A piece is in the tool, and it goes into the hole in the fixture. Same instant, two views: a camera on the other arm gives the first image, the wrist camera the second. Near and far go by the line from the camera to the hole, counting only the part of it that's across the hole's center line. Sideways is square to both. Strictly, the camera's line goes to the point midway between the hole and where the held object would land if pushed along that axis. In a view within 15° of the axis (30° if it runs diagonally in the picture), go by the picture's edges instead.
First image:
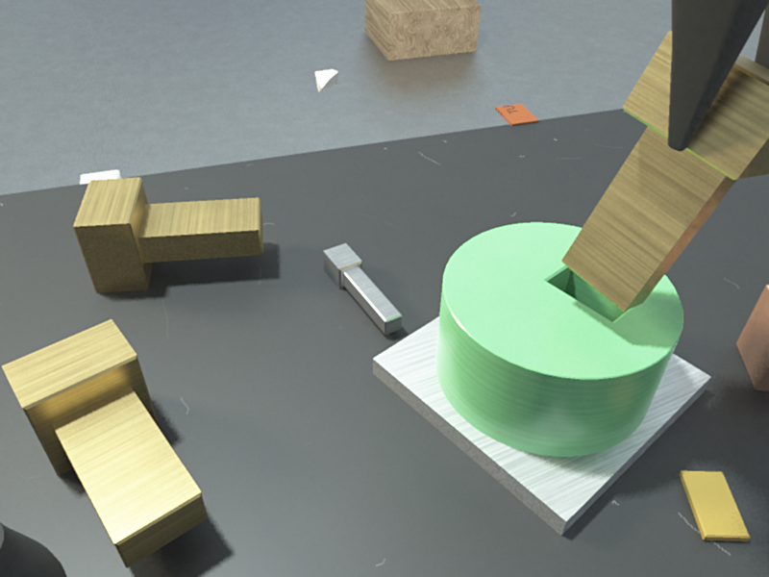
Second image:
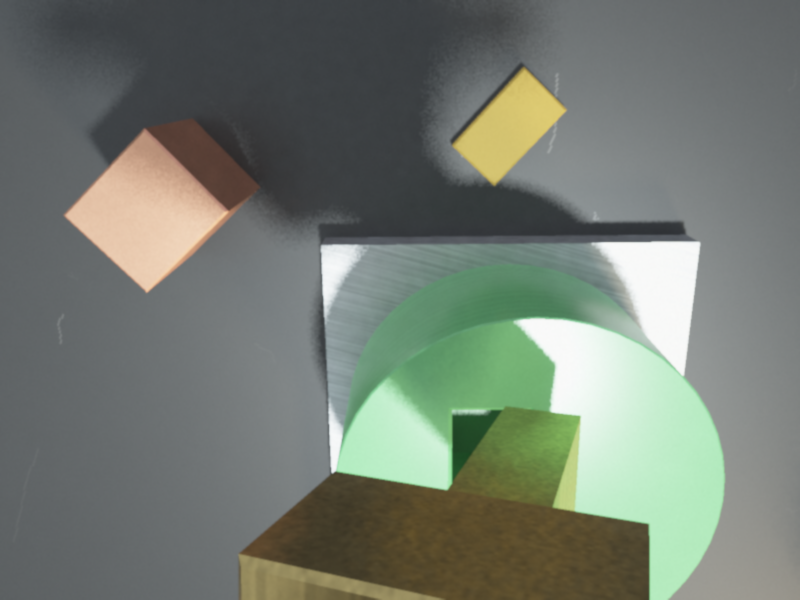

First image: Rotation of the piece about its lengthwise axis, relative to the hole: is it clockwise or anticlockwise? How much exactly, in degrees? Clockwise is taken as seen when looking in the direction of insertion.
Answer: 0°

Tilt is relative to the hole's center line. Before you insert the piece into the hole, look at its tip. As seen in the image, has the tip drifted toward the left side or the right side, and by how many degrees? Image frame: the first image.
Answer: The left side, 16 degrees

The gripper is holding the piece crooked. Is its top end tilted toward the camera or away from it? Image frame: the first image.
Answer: away

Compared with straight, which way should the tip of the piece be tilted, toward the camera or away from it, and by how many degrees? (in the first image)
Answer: Away from the camera, 13°

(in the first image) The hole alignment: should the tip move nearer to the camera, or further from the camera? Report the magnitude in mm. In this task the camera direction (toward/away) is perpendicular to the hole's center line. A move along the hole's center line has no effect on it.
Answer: 12.5 mm further

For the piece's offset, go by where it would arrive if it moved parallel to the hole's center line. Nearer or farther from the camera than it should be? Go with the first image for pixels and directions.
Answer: nearer

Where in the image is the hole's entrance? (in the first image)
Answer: [591, 290]

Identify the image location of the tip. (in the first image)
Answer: [600, 283]

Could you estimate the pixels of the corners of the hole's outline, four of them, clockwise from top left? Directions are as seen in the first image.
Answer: [546, 280], [572, 262], [638, 300], [613, 320]

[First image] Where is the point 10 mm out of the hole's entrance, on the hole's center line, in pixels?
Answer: [597, 272]

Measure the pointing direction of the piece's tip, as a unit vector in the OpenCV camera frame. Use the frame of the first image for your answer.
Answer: [-0.37, 0.76, 0.54]

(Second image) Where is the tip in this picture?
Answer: [539, 476]

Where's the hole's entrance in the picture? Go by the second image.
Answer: [488, 471]

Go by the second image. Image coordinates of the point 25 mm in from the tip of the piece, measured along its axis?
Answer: [521, 521]

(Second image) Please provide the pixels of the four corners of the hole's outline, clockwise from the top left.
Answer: [452, 411], [529, 411], [523, 528], [450, 528]

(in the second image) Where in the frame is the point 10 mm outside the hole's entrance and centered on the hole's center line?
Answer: [493, 493]

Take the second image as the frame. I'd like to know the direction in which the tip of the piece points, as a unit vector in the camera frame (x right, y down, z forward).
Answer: [0.33, -0.13, 0.93]

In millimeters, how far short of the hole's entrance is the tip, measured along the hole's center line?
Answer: 14.4 mm

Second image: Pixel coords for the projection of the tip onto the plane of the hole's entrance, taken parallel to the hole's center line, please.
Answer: [529, 445]

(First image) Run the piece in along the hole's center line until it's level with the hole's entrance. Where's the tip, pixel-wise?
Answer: [592, 309]

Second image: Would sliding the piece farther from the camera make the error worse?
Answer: No

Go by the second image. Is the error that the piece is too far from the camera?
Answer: No
